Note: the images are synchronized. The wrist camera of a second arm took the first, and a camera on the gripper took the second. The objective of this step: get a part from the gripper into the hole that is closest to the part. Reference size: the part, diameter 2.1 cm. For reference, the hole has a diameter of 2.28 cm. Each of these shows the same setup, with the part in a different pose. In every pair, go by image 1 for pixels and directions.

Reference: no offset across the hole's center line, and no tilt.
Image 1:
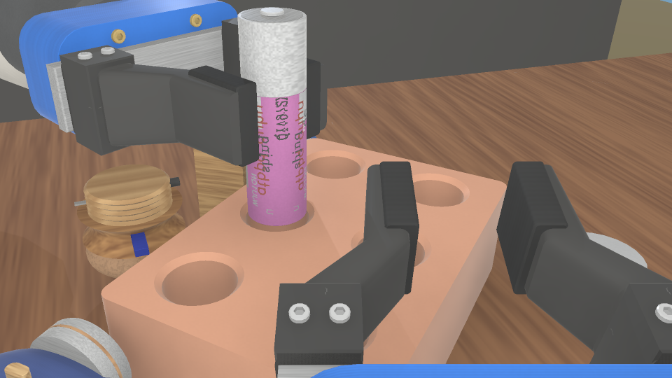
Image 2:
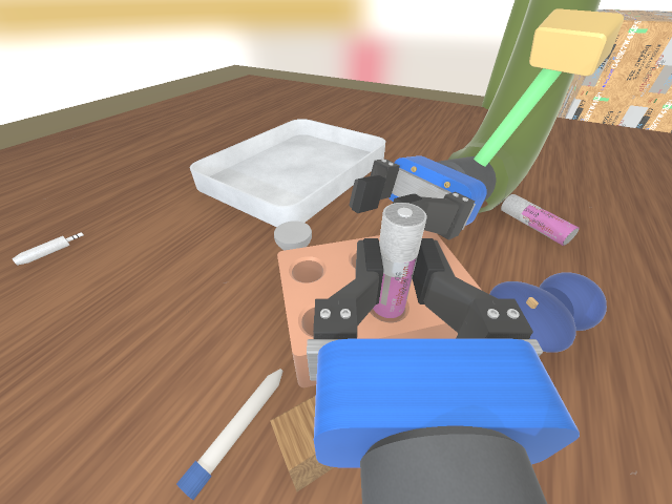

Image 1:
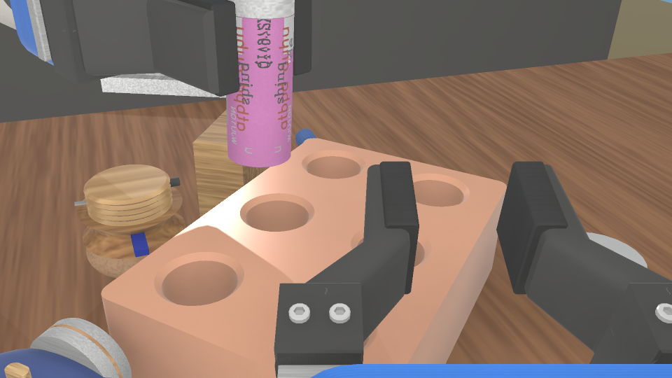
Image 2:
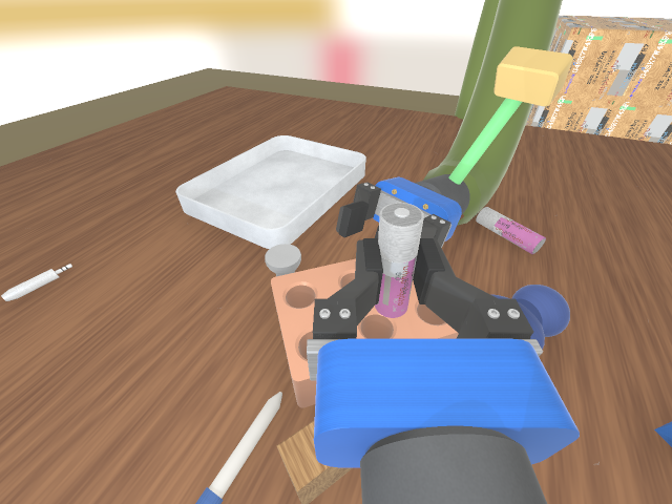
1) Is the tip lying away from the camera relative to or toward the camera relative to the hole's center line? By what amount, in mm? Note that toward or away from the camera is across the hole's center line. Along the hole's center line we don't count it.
Toward, 3.5 mm
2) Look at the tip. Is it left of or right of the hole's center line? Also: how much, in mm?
Left, 5.5 mm
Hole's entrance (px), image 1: (277, 211)
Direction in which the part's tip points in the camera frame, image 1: [-0.05, 0.89, 0.45]
